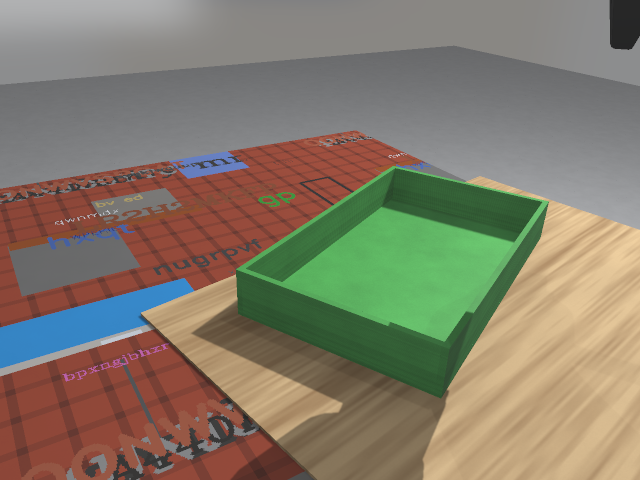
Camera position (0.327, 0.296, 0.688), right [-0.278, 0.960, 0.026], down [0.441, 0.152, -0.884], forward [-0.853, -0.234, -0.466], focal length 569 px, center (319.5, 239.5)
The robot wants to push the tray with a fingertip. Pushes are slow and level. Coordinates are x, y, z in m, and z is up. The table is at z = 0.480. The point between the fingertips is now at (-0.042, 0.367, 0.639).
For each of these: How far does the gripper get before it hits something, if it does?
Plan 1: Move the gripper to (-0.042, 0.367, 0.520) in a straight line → All the way
